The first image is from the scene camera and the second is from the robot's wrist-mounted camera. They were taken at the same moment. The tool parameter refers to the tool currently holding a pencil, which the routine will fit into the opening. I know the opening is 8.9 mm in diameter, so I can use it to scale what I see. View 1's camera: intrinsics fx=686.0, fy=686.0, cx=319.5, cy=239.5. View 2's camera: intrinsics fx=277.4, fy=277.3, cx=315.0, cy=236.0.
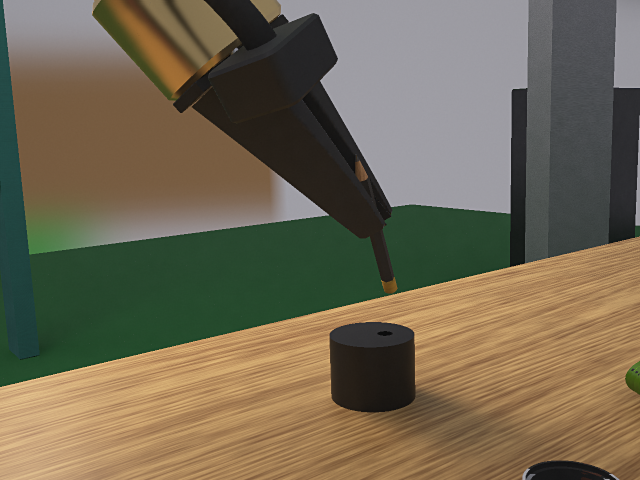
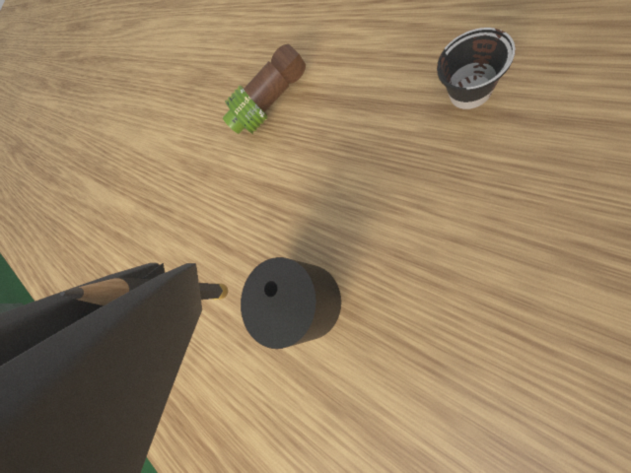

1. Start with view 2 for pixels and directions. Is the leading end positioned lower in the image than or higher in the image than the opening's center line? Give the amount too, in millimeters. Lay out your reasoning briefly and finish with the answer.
Leading end at (220,291), opening at (270,288)
Gap along the axis ≈ 21.7 mm
Pushed straight in, it lands at (248,292)
Its miss has a component of 4.6 px toward the bottom of the picture
Scale that way ≈ 1.8 px/mm
Offset = 4.6 / 1.8 = 2.6 mm
=> 2.6 mm lower

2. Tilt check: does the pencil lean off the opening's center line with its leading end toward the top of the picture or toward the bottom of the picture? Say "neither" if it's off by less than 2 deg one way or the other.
neither

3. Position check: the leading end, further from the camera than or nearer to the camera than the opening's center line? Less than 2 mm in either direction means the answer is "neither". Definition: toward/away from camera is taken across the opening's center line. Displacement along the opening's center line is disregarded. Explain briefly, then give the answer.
View 2: leading end at (220,291), opening at (270,288)
View 1: leading end at (391,290), opening at (384,333)
Let g be the gap along the axis, d the offset away from view 2's camera, and s the offset downward in view 2
s ≈ 2.5 mm
In view 2 it looks 24.9 mm out along the axis: 0.57 g + 0.82 d - 0.01 s = 24.9
In view 1 it looks 25.1 mm out along the axis: 0.96 g + 0.27 d + 0.12 s = 25.1
Solving: g = 21.5 mm, d = 15.5 mm
=> Further

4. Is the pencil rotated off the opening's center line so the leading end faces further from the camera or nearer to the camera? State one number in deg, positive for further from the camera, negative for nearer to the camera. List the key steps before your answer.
If it were straight, the pencil would be seen about 44° from end-on
It's seen about 18° from end-on
Its back end leans 44 - 18 = 26° nearer to the camera, so its leading end points further from the camera
=> 26
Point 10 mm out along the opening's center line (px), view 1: (384,316)
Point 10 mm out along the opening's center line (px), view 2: (259,288)
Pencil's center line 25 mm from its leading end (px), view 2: (201,291)
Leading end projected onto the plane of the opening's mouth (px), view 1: (391,325)

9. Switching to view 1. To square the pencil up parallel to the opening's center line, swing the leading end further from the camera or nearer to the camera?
Nearer

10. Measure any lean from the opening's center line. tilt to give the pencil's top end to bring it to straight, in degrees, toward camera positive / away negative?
-24°
